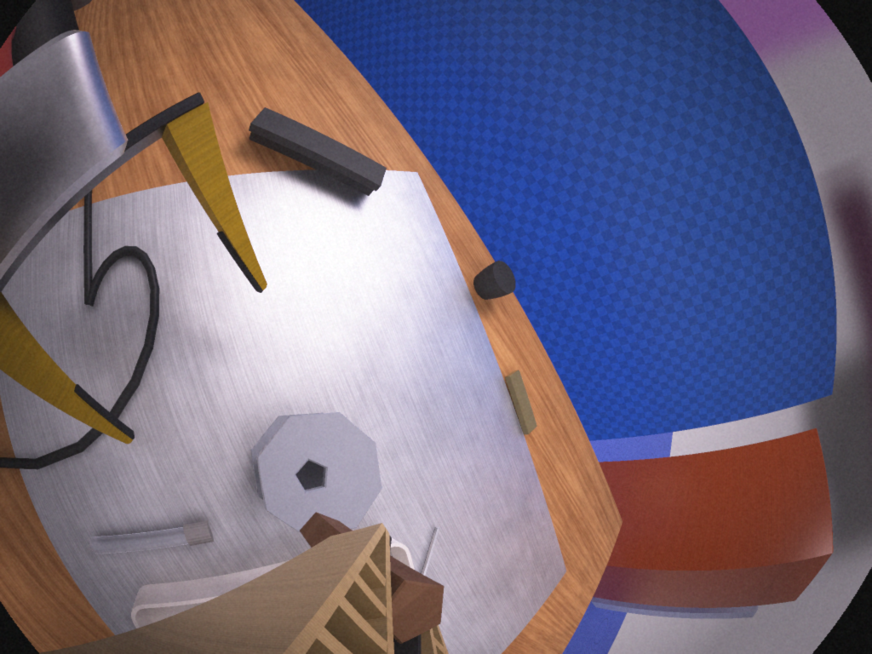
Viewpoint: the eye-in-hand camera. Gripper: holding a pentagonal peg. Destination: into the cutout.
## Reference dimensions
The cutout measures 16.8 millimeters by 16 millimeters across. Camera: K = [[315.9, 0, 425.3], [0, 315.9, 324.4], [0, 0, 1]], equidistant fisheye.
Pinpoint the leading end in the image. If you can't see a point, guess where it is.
[320, 531]
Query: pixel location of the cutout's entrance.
[312, 476]
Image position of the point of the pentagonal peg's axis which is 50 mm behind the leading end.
[375, 581]
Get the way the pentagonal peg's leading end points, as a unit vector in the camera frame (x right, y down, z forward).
[-0.55, 0.31, 0.78]
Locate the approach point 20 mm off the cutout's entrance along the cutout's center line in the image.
[325, 484]
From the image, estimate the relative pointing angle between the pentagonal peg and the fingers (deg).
39°
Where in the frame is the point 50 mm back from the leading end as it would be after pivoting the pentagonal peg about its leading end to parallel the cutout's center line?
[386, 587]
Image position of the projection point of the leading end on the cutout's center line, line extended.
[343, 494]
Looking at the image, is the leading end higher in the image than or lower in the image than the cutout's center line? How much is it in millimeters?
lower, 15.2 mm
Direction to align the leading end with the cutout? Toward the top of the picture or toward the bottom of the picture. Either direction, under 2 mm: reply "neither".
up
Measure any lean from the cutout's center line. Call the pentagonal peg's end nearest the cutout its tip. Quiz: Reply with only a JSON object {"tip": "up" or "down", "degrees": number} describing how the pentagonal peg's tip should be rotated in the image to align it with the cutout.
{"tip": "up", "degrees": 3}
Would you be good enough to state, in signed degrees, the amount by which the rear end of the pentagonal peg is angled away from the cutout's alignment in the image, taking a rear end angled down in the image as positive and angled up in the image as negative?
-3°
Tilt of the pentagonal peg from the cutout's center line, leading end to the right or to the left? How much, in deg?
right, 3°
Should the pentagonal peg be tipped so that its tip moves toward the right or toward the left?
Its tip should move toward the left.
